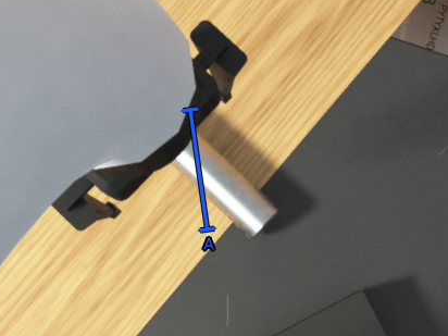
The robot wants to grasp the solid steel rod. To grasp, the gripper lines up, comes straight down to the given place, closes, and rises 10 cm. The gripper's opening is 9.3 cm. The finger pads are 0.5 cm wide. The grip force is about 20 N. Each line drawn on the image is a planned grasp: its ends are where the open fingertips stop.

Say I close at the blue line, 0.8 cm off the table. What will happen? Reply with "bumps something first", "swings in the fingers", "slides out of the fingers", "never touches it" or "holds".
swings in the fingers
